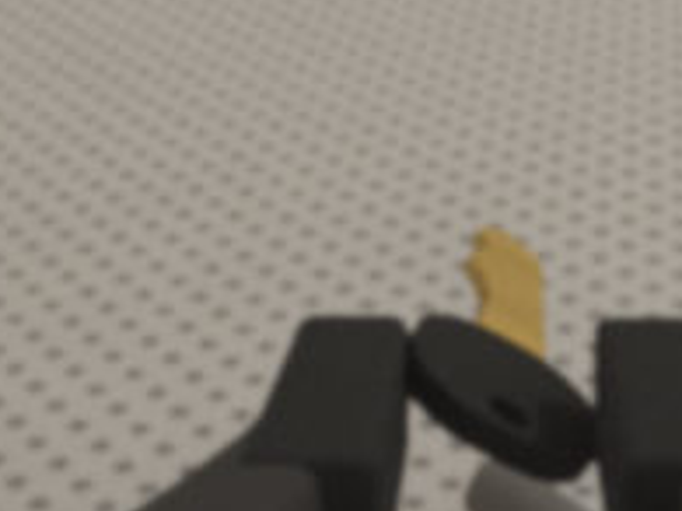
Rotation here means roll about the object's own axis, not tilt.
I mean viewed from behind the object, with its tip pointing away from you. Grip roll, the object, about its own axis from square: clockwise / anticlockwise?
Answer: clockwise
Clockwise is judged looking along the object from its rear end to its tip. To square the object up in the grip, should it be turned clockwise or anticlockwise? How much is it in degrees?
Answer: anticlockwise, 31°
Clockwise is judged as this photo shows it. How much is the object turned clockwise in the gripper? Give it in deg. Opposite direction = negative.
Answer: 31
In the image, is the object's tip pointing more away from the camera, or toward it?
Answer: away
